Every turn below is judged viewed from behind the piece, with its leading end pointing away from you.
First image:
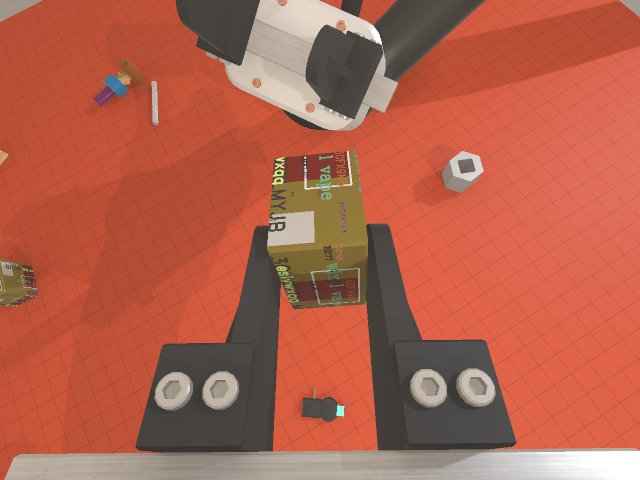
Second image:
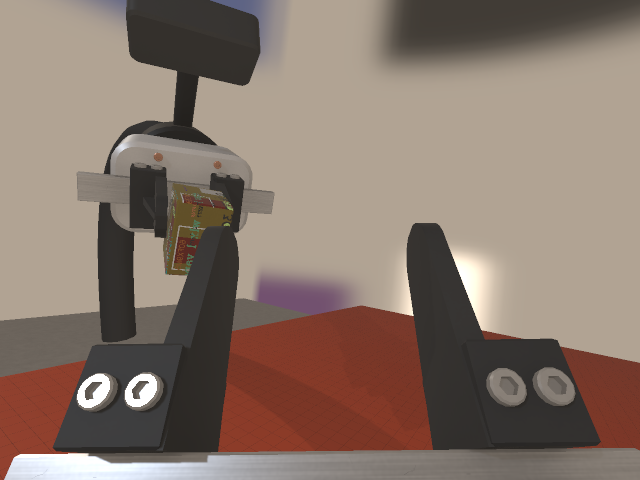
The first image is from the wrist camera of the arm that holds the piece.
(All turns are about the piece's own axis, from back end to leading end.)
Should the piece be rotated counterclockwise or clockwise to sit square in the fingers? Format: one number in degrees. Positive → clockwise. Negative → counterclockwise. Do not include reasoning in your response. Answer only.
5
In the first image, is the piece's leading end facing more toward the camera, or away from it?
away
